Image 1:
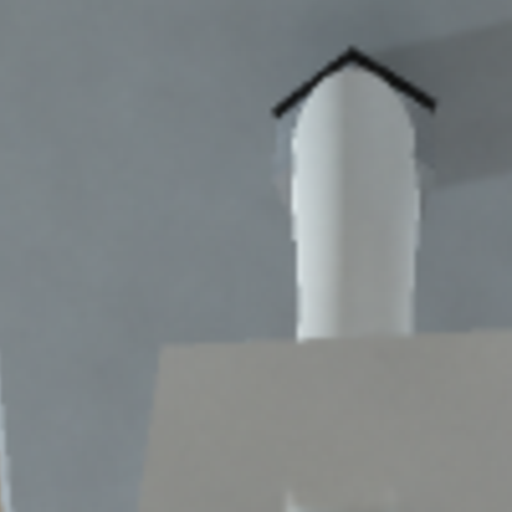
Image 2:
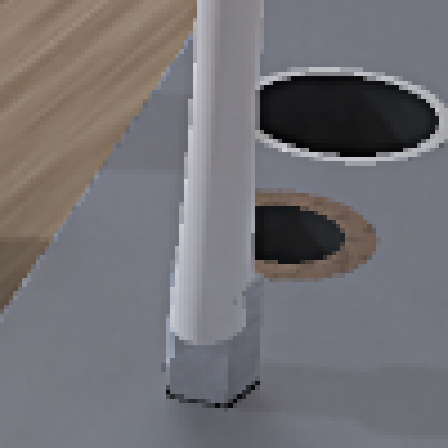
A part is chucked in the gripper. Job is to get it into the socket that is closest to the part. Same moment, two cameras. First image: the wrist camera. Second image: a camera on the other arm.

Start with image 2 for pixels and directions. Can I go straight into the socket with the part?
Yes. It's lined up and straight, so guide it straight in.
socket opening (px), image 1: [355, 131]
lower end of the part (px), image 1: [355, 137]
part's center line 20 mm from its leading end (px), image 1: [355, 288]
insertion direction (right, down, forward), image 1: [0.05, -0.45, 0.89]
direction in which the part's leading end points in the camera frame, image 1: [0.05, -0.45, 0.89]
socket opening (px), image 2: [208, 381]
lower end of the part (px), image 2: [207, 381]
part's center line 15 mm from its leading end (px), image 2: [218, 200]
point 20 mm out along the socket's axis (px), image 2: [223, 138]
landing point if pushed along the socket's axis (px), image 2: [207, 383]
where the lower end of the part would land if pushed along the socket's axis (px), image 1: [355, 136]
